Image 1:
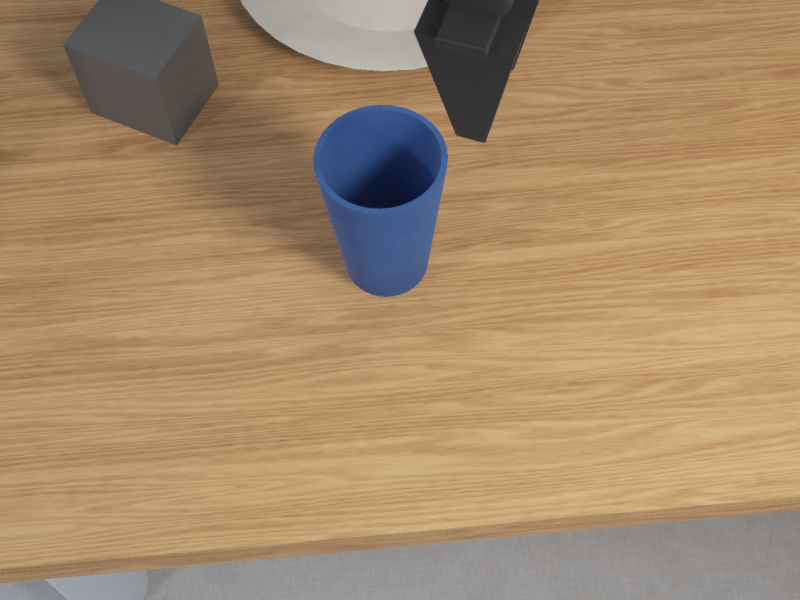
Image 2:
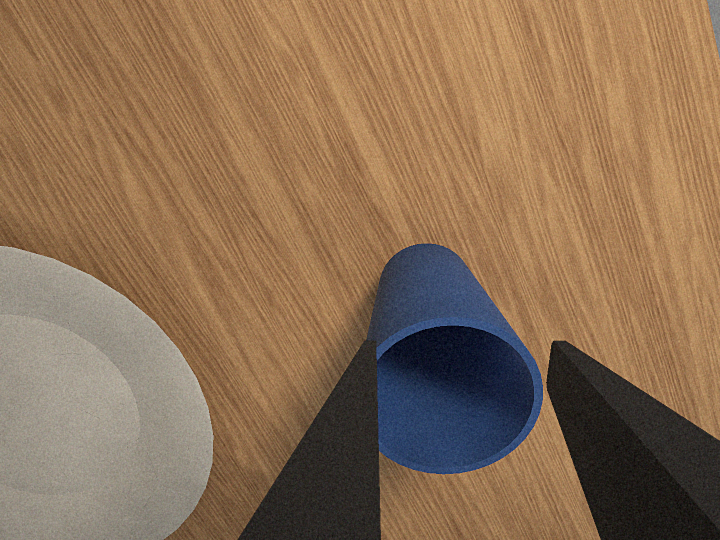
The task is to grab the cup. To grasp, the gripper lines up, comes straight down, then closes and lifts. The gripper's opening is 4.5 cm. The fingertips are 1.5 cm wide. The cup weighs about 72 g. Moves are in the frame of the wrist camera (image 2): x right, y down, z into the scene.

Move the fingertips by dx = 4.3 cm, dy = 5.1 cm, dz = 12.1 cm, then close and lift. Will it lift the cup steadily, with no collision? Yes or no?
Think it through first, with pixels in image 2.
Open fingertips: [459, 431] and [555, 431]
Their height above the table: 7.9 cm
Way in: a finger hits the cup at [464, 471].
Answer: No
